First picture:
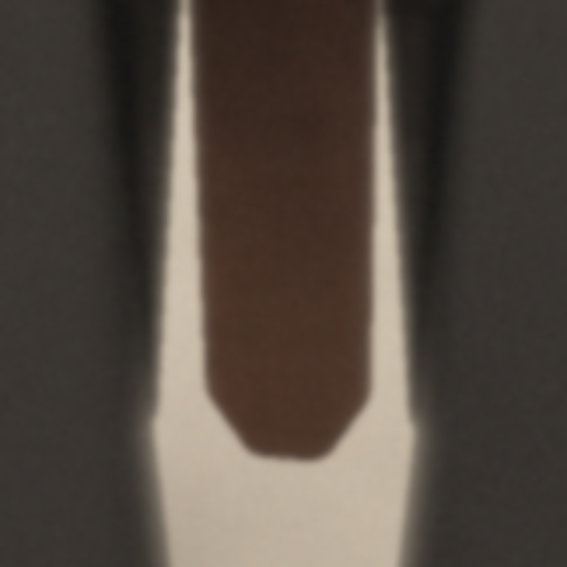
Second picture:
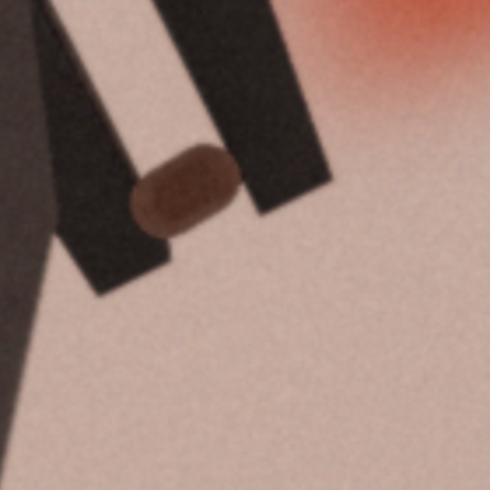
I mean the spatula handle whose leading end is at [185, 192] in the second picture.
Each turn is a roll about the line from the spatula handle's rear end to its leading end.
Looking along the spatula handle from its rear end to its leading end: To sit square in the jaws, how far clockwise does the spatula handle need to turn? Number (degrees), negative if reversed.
-5
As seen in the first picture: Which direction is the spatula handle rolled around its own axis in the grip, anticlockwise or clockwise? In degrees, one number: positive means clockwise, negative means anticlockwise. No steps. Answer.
5
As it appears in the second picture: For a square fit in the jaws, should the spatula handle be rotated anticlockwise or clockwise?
clockwise
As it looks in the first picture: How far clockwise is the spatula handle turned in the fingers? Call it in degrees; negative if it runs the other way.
5
